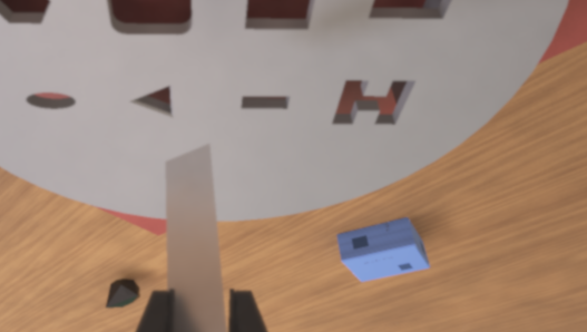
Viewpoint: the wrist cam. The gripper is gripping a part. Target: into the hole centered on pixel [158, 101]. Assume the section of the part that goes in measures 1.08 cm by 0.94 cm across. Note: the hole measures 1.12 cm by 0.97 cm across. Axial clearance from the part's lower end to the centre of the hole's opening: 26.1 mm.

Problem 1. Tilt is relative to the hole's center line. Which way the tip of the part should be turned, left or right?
It should be turned to the right.

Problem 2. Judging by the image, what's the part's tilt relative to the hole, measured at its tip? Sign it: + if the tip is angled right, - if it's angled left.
-4°

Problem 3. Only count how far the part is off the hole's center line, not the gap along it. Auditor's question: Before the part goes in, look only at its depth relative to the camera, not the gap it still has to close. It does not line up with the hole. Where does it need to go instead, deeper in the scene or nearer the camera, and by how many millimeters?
Deeper in the scene, 12 mm

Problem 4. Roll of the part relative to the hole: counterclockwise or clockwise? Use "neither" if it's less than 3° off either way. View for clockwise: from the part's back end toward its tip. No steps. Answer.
neither

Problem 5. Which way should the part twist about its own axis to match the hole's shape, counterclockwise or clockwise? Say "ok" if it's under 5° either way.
ok

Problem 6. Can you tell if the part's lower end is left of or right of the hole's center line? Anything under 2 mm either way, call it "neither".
Right

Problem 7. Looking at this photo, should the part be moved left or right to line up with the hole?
It should be moved left.

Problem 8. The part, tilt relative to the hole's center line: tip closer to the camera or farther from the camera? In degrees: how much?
Farther, 3°

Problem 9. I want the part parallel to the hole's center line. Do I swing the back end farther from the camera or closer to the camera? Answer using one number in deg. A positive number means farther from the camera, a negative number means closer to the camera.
3

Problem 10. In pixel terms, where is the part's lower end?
(195, 160)

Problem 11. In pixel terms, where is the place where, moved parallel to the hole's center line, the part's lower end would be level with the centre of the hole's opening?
(196, 71)

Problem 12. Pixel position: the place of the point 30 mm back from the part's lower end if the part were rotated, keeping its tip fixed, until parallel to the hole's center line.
(192, 303)

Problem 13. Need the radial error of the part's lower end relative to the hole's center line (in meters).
0.015 m
